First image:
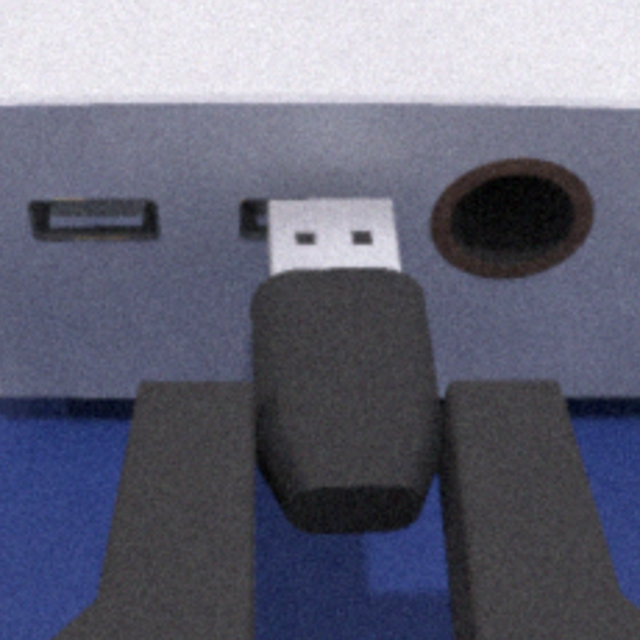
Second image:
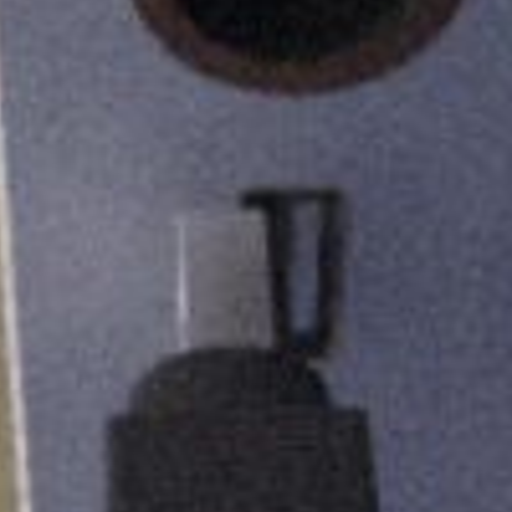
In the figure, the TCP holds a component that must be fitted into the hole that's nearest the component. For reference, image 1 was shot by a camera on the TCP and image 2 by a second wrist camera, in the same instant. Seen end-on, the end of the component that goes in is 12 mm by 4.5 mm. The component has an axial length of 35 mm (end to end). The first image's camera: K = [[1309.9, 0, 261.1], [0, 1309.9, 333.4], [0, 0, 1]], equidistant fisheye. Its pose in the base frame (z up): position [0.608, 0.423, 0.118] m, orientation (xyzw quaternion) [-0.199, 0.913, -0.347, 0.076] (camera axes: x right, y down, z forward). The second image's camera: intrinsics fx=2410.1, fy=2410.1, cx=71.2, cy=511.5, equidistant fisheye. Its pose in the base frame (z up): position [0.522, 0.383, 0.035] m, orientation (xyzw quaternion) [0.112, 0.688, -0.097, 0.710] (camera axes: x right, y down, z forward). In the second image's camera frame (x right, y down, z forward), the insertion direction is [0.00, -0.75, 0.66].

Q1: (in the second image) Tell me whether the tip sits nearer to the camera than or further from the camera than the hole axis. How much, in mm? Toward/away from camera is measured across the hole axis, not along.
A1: Nearer, 2.6 mm
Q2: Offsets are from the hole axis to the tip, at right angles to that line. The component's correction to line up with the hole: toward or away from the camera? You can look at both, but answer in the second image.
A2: Away
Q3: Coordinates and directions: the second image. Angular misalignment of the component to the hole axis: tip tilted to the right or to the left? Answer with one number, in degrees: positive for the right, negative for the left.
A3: 0.4
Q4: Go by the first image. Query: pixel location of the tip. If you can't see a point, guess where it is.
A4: (329, 214)
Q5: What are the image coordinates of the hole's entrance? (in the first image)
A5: (304, 219)
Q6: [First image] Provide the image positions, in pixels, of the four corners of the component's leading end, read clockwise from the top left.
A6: (268, 198), (391, 196), (388, 230), (268, 232)
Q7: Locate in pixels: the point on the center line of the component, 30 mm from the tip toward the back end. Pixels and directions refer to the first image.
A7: (350, 461)
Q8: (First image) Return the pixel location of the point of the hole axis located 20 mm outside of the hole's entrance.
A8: (309, 369)
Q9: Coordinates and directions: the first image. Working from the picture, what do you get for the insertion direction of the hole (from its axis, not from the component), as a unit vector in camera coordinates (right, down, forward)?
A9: [0.00, -0.75, 0.66]
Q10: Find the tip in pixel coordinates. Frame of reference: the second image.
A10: (220, 293)
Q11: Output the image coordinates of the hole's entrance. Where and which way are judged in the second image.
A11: (289, 278)
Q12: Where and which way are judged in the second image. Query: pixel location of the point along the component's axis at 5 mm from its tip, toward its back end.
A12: (223, 357)
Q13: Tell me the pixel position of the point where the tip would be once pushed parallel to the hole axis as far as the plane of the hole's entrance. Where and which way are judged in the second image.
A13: (217, 249)
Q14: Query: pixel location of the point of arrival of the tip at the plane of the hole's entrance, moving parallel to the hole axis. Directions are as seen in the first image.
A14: (328, 190)
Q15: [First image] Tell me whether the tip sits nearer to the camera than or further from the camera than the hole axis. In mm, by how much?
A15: Nearer, 3.8 mm
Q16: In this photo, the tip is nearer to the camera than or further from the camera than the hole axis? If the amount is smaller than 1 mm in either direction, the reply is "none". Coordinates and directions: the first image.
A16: Nearer
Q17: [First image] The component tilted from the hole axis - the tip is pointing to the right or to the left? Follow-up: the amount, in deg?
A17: Left, 1.4°
